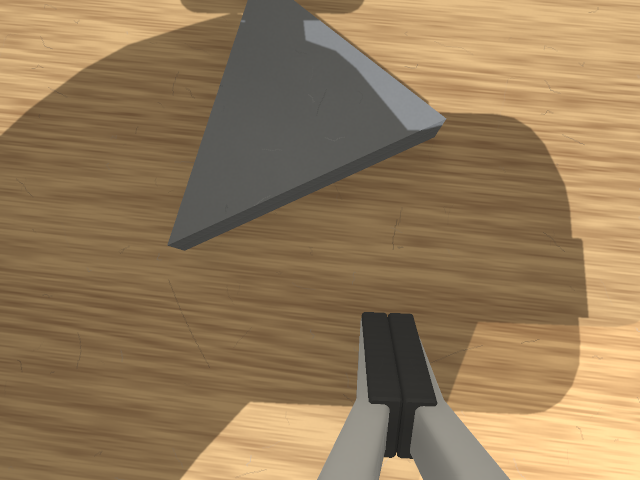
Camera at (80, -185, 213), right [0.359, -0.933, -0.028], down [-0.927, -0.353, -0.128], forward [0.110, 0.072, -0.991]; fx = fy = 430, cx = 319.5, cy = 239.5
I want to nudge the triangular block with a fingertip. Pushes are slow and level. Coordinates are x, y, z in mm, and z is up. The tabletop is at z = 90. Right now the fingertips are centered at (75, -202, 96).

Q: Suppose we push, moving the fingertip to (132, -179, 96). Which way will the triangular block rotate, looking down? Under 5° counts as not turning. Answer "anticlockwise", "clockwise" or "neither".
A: anticlockwise

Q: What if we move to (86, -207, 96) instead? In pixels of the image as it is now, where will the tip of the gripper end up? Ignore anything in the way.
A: (418, 302)

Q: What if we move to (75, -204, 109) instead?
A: (401, 347)
